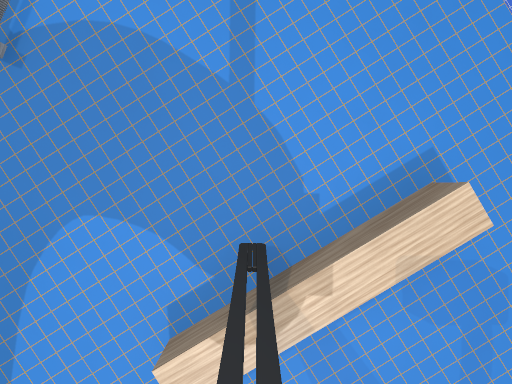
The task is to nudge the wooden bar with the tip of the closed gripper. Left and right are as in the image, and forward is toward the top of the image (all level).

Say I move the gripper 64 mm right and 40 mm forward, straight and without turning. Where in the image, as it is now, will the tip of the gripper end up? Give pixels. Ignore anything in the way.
[365, 174]

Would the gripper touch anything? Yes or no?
No
